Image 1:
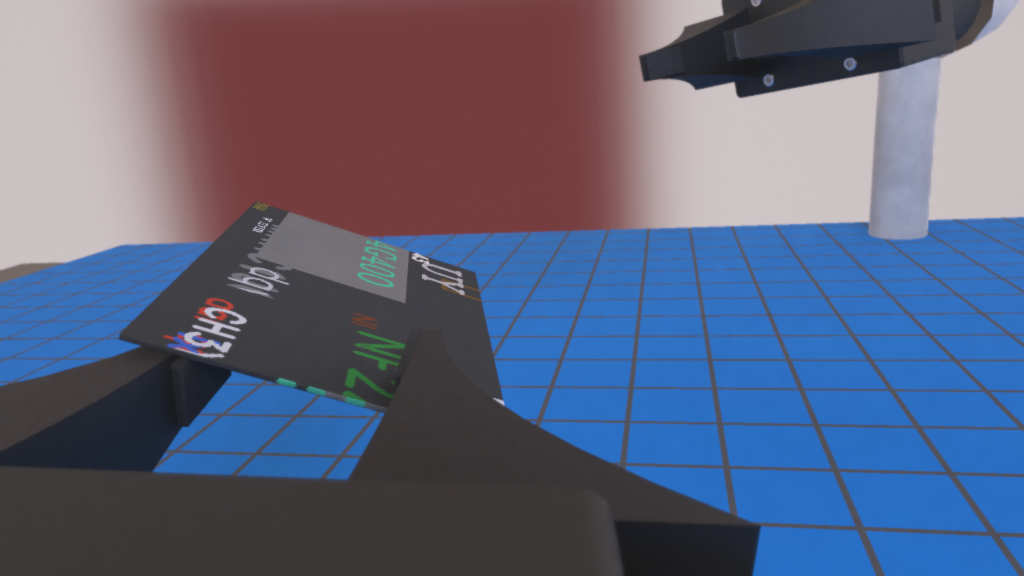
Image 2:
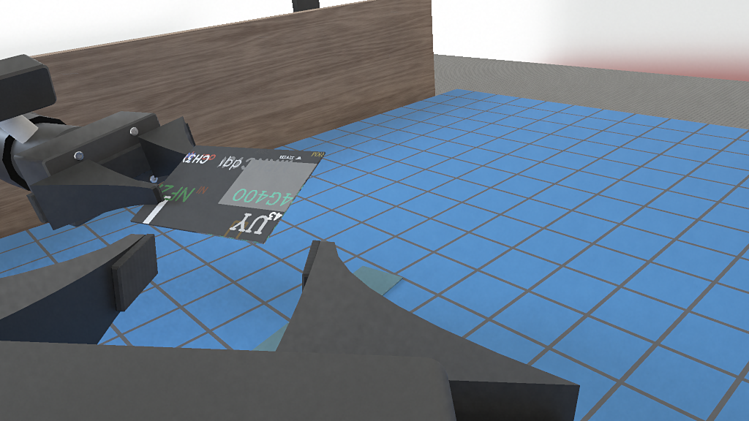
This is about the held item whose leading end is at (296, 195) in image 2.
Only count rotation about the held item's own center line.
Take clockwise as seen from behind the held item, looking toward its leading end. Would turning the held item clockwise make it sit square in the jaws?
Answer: no
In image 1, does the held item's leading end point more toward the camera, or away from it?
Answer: away
